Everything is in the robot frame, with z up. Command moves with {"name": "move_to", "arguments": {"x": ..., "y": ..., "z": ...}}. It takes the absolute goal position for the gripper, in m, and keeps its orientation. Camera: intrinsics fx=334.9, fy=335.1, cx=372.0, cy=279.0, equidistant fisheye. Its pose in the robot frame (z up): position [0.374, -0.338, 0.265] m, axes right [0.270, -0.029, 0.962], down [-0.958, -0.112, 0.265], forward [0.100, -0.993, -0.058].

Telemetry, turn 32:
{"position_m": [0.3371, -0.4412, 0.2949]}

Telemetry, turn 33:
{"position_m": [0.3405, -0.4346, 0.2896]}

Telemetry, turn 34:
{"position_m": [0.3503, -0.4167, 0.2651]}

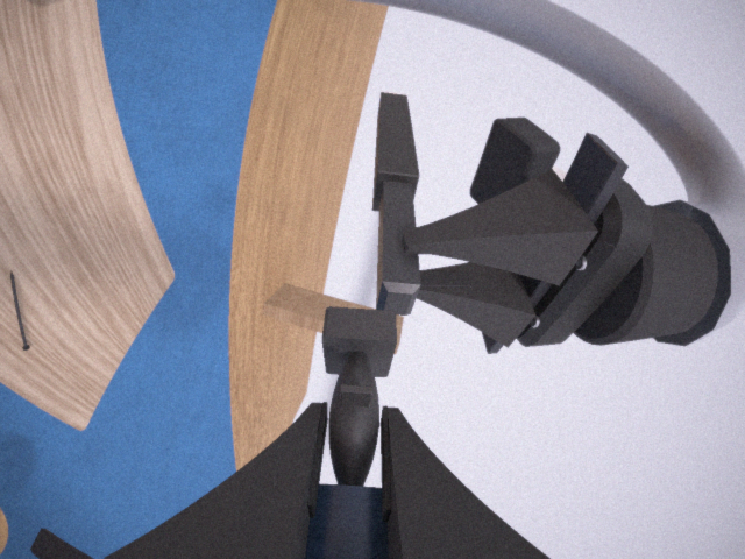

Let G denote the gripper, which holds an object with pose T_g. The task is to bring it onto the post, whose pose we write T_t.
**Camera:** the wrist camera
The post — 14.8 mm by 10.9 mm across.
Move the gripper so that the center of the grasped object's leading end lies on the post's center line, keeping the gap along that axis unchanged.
{"name": "move_to", "arguments": {"x": 0.3513, "y": -0.4191, "z": 0.2753}}

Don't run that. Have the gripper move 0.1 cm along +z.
{"name": "move_to", "arguments": {"x": 0.3503, "y": -0.4167, "z": 0.2661}}
